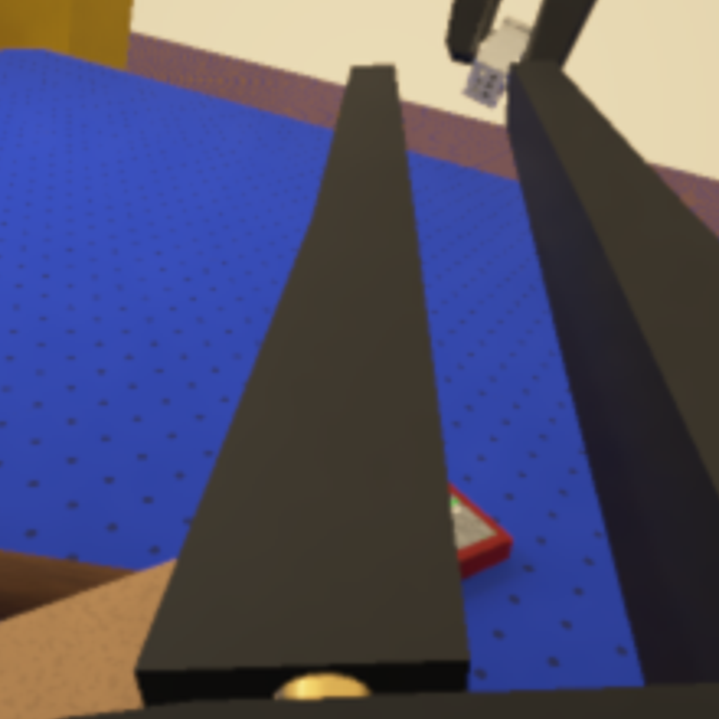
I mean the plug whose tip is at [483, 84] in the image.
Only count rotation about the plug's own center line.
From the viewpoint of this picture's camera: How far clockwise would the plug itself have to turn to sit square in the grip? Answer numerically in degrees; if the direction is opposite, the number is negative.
-13.9
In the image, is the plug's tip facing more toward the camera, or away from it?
Toward
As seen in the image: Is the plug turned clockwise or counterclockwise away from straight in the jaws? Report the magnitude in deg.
13.9° clockwise
